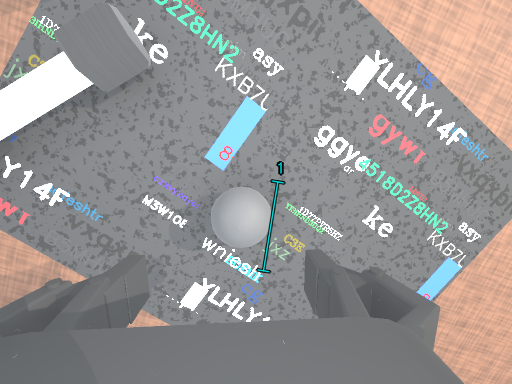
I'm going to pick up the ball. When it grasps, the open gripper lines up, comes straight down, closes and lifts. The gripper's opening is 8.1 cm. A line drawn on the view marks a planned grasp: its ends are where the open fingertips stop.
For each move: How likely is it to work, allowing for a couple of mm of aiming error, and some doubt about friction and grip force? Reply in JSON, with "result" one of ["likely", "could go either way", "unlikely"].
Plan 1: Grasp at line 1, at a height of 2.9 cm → {"result": "unlikely"}
